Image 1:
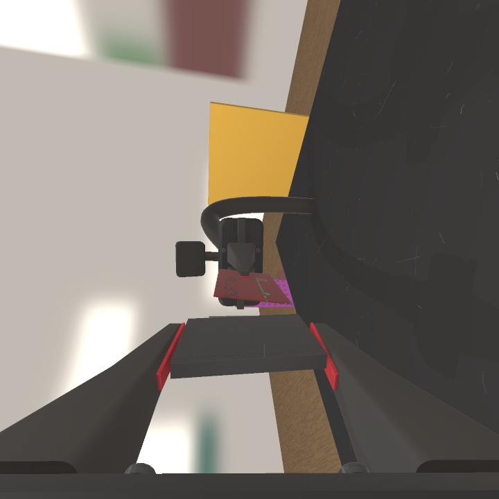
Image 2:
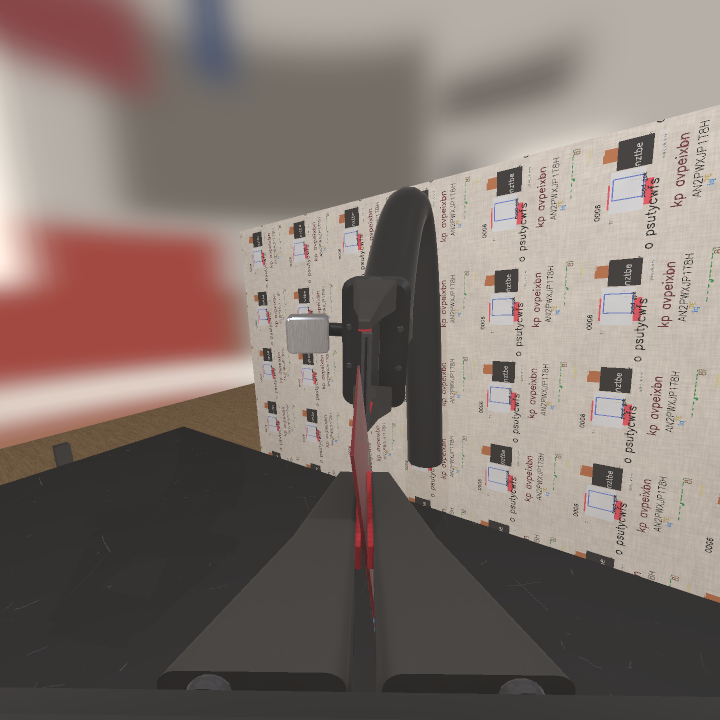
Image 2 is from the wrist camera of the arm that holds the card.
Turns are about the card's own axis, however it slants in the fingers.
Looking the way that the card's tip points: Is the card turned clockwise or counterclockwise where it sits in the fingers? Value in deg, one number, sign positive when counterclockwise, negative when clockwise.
7
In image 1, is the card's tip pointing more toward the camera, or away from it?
Toward
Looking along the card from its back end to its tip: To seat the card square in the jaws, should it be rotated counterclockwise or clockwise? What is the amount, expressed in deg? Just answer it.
Clockwise, 7°
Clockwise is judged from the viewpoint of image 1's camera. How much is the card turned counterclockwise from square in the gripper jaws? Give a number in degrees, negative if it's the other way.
-7
